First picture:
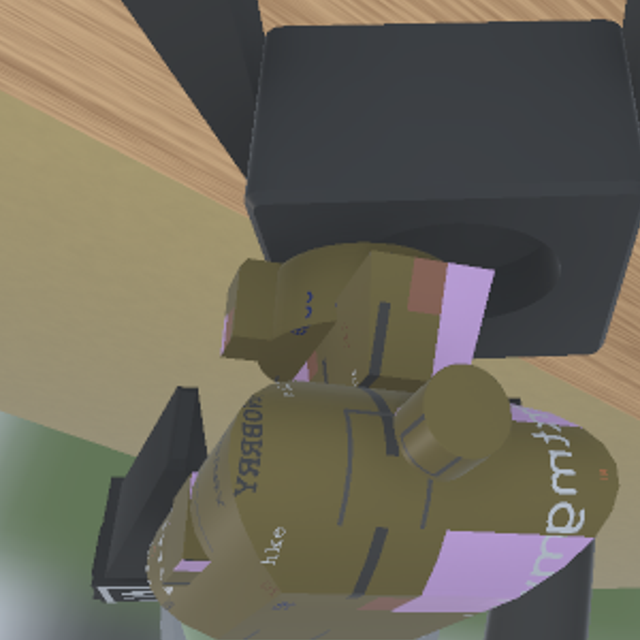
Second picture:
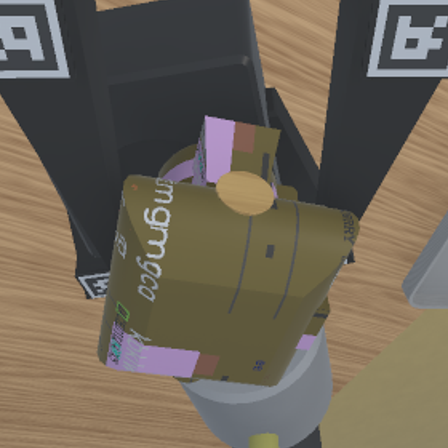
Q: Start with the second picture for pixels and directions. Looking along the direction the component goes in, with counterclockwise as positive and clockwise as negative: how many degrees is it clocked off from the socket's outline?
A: -23.8°

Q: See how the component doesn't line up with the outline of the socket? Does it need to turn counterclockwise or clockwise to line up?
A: counterclockwise

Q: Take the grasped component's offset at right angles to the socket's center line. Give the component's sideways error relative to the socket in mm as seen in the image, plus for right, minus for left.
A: +14.4 mm

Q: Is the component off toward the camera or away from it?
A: toward

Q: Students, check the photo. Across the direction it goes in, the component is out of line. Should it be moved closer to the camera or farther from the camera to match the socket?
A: Farther

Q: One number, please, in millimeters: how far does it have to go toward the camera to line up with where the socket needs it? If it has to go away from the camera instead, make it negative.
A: -3.6 mm
